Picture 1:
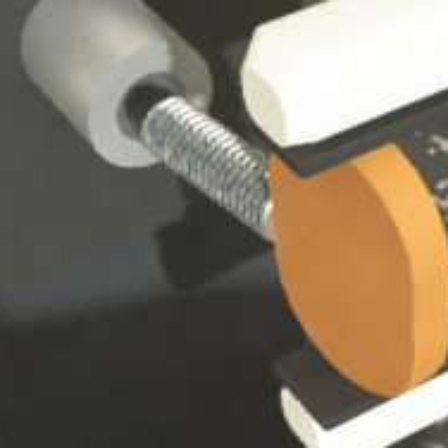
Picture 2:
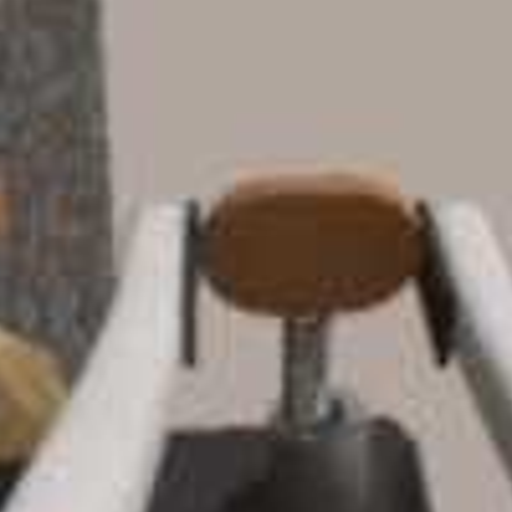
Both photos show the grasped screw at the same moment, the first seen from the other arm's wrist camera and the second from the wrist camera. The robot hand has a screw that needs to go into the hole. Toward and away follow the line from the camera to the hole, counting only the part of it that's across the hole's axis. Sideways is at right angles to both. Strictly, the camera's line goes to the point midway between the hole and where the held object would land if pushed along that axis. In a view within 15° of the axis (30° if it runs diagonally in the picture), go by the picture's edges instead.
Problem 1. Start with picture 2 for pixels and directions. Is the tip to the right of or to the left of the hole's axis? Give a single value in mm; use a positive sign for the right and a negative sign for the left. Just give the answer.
-1.7
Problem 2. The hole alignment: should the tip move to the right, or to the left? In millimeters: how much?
Right, 1.7 mm
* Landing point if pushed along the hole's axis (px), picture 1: (161, 119)
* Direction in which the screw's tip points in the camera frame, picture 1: [-0.66, -0.52, 0.54]
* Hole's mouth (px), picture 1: (151, 107)
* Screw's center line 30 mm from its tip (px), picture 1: (389, 285)
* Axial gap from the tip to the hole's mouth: 1.0 mm
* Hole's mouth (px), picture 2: (317, 412)
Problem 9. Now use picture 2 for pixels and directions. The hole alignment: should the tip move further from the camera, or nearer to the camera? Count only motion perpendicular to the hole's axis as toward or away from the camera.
Further
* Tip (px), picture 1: (166, 125)
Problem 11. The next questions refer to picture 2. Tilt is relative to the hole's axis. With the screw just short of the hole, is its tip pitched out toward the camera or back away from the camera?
Back away from the camera
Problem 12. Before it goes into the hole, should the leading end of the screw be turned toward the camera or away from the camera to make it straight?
toward
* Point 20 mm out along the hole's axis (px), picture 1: (272, 229)
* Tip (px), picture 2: (303, 410)
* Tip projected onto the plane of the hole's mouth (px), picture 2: (303, 416)
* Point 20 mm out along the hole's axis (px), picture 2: (312, 280)
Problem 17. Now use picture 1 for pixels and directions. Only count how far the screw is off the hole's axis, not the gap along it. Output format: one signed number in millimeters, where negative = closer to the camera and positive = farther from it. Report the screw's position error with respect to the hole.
1.9
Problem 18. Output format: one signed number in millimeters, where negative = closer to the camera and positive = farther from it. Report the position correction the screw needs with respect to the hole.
-1.9
